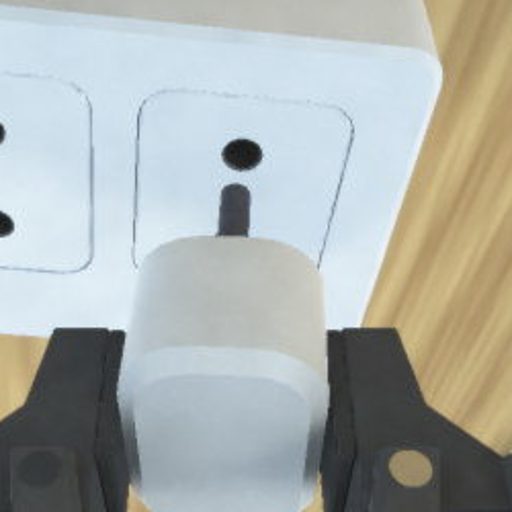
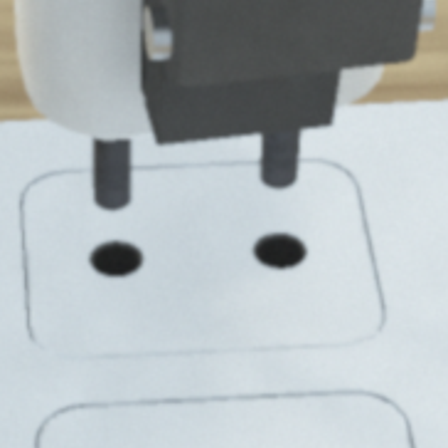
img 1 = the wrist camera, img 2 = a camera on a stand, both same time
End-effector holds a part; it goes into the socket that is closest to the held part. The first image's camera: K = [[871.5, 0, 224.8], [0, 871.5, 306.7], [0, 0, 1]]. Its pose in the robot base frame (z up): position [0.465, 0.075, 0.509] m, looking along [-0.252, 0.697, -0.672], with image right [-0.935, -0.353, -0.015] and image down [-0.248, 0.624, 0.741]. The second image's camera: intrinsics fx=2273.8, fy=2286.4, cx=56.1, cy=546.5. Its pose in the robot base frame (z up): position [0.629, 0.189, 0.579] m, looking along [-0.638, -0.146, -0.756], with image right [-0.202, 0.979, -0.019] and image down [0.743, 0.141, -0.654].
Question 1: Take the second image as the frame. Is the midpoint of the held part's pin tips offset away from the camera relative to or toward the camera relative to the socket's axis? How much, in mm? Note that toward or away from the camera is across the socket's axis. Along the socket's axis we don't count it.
0.0 mm
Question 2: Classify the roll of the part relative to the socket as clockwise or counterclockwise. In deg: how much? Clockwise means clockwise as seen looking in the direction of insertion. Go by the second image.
counterclockwise, 6°
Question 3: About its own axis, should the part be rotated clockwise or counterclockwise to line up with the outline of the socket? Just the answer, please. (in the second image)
clockwise
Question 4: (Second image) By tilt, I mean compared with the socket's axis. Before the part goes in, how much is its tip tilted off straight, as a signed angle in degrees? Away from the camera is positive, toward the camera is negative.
+2°
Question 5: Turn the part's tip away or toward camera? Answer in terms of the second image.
toward
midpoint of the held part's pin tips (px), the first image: x=235, y=240
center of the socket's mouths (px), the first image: x=235, y=201
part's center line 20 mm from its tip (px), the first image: x=229, y=338
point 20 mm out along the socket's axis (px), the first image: x=234, y=292
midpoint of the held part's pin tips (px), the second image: x=195, y=190
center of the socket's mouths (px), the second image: x=198, y=254
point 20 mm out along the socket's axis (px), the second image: x=203, y=116
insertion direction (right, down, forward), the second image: [0.02, 0.65, 0.76]
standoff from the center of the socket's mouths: 9.7 mm
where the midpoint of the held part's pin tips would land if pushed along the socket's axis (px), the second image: x=193, y=254
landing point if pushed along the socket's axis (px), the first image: x=235, y=199
